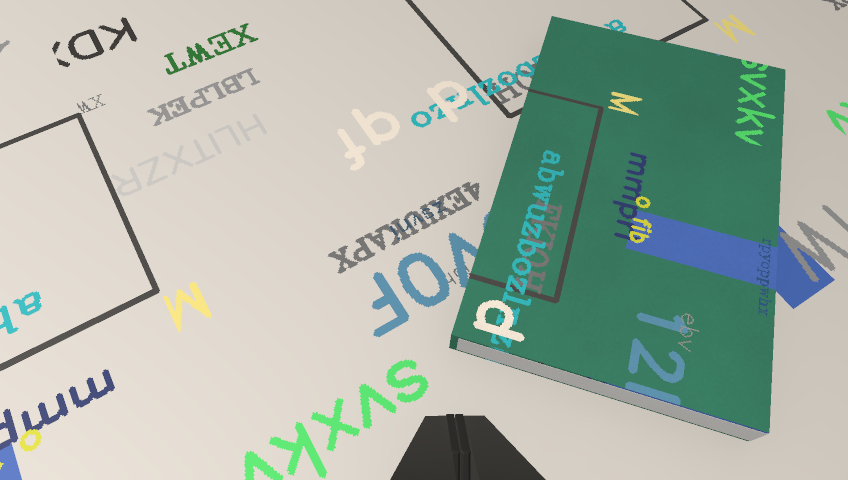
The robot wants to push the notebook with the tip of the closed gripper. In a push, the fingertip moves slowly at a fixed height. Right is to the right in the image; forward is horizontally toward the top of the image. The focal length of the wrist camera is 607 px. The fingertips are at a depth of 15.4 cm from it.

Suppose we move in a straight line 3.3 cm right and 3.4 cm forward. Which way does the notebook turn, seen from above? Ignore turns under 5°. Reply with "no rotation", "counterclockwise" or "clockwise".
no rotation

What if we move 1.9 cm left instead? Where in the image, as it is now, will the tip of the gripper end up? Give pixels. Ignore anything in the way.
[377, 428]
